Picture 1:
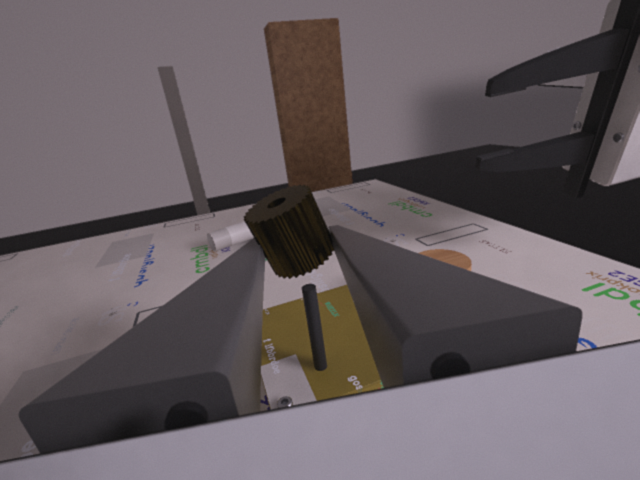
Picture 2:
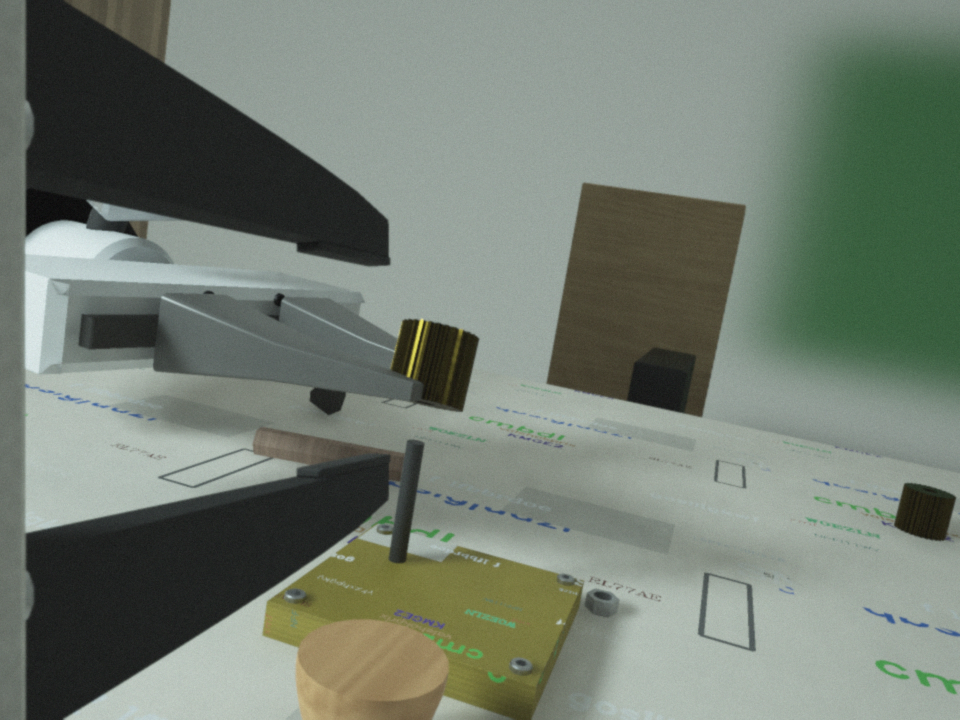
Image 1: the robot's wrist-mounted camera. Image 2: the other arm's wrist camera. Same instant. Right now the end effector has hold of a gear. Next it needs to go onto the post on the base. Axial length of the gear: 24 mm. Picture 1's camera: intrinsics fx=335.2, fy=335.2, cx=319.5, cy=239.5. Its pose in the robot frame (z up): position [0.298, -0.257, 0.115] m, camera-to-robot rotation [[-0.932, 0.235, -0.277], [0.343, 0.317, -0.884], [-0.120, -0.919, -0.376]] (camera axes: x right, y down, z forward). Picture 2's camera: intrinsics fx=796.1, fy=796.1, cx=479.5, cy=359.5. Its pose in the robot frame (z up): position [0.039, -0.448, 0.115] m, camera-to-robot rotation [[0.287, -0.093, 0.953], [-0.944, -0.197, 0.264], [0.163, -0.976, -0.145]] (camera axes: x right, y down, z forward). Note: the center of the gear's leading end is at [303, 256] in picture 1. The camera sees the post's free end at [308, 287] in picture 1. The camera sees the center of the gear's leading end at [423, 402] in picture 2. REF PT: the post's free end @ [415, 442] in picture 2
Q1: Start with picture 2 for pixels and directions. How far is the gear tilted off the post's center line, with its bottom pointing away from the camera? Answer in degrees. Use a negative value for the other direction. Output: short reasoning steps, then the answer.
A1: If it were straight, the gear would be seen about 78° from end-on
It's seen about 94° from end-on
Its rear end leans 94 - 78 = 16° further from the camera, so its bottom points nearer to the camera
=> -16
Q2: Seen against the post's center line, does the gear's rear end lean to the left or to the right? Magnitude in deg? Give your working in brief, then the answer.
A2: Bottom at [423, 402]
20 mm back along its center line: [438, 341]
If it were straight, that would be at [433, 340]
The difference has a component of 4.7 px to the right
At about 3.21 px/mm, that's 4.7 / 3.21 = 1.5 mm
Its rear end leans asin(1.5 / 20) = 4° that way, so its bottom points to the left
=> 4° right
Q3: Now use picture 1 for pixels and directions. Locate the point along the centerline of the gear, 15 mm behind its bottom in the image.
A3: [287, 223]
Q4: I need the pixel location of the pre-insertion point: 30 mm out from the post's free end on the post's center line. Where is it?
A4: [297, 214]
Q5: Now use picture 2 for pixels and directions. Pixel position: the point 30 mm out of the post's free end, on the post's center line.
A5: [430, 349]
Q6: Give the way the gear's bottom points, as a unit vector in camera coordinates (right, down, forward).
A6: [-0.22, 0.97, -0.14]
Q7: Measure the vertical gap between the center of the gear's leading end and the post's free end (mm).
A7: 13.0
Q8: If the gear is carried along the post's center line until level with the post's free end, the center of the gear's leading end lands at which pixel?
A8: [417, 442]
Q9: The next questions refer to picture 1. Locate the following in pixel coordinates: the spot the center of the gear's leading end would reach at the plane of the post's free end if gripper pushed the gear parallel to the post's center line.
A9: [308, 286]
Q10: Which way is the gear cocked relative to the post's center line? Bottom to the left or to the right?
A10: Right
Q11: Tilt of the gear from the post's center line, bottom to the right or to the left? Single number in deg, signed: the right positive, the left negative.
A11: 16
